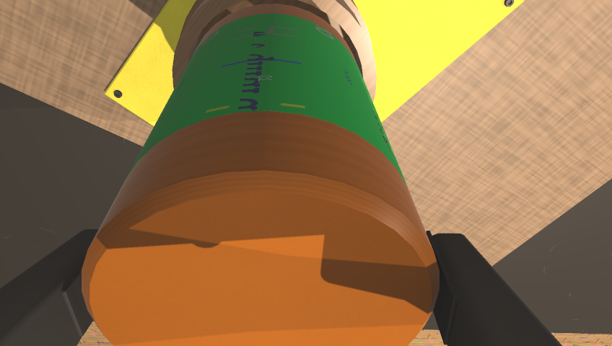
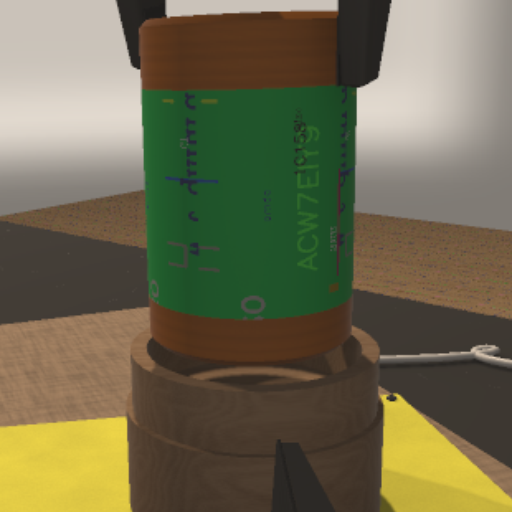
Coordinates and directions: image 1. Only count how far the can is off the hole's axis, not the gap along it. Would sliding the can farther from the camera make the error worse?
No
